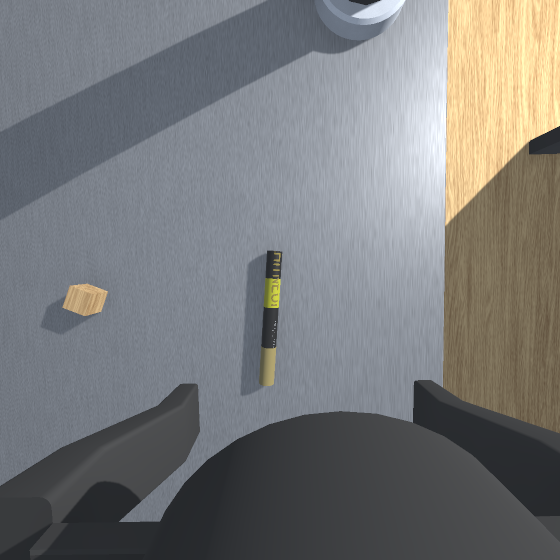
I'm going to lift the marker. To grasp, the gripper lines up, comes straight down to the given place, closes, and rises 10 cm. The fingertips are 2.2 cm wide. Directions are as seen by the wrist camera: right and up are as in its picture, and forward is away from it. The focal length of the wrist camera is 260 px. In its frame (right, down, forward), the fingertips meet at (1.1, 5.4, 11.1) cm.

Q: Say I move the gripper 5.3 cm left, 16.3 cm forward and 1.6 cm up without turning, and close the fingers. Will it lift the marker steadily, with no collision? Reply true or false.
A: true

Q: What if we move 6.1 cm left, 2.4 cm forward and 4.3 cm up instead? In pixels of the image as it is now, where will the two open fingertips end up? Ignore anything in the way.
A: (94, 303) and (271, 300)

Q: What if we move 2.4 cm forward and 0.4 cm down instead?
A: (213, 392) and (389, 390)

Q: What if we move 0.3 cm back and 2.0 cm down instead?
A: (197, 460) and (416, 456)
